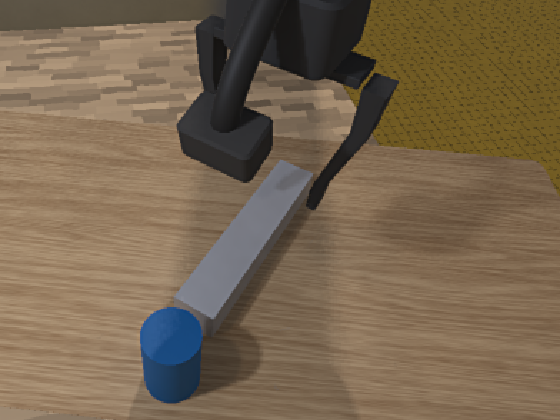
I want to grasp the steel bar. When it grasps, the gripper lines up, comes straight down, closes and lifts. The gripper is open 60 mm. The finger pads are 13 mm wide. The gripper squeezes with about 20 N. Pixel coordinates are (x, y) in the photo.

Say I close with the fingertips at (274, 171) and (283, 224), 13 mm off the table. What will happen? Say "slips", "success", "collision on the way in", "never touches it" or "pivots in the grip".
collision on the way in
